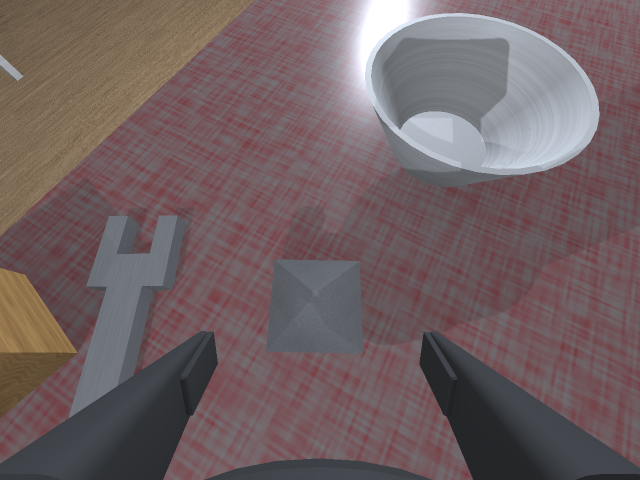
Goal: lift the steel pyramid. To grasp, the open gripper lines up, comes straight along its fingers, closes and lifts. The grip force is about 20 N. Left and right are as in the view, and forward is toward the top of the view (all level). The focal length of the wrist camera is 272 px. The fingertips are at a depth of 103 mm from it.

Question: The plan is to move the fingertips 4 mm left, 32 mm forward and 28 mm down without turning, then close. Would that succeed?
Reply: No.

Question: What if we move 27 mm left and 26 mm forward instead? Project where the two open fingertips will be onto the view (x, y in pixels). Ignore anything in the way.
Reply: [158, 279] and [345, 279]

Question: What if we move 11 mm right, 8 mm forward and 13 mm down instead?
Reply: [255, 329] and [433, 329]
